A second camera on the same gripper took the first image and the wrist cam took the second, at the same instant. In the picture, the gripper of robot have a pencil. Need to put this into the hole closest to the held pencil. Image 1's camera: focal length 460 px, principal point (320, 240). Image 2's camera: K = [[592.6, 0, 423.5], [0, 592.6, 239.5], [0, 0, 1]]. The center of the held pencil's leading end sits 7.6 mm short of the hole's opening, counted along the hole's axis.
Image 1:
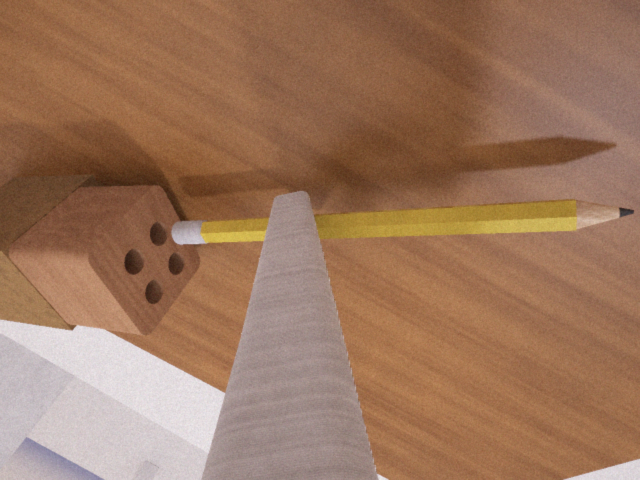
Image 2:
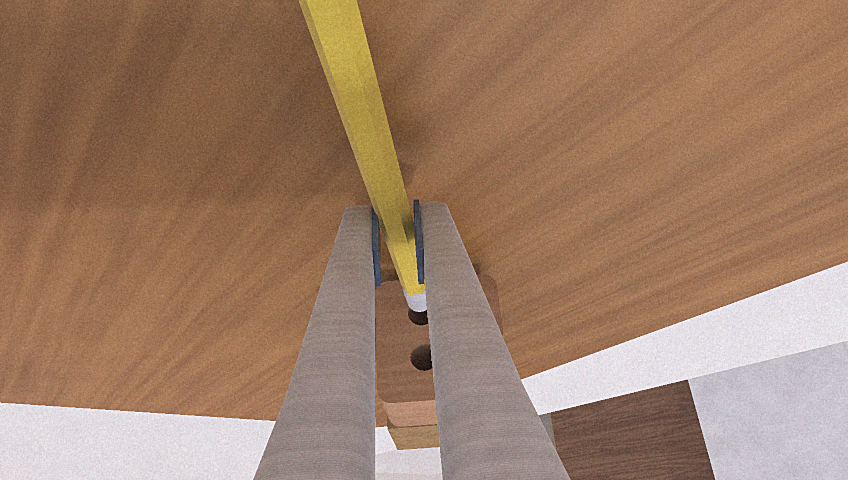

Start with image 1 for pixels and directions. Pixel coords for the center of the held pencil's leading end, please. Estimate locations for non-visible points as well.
(177, 232)
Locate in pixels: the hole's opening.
(158, 233)
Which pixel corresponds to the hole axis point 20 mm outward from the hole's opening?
(206, 235)
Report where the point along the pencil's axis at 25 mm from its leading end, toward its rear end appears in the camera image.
(238, 230)
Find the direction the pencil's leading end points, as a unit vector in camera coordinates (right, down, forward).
[-0.90, 0.03, 0.44]
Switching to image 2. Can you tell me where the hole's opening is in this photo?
(421, 312)
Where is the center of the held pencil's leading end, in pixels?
(420, 300)
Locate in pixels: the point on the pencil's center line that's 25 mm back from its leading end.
(409, 264)
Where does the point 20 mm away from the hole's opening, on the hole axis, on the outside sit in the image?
(418, 286)
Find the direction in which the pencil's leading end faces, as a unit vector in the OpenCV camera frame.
[0.11, 0.46, 0.88]
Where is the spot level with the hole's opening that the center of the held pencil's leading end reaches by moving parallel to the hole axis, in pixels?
(421, 310)
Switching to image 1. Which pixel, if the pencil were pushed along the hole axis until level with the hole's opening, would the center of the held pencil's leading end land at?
(160, 232)
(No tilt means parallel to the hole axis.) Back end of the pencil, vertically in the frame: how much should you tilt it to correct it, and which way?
3°, down
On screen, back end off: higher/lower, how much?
Higher, 3°
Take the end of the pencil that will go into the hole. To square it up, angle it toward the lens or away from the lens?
Toward the lens
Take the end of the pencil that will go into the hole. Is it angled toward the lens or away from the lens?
Away from the lens
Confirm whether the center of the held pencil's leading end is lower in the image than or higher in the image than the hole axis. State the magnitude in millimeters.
0.5 mm higher
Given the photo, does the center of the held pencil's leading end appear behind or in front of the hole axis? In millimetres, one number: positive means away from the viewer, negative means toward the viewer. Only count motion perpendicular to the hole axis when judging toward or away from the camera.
0.6
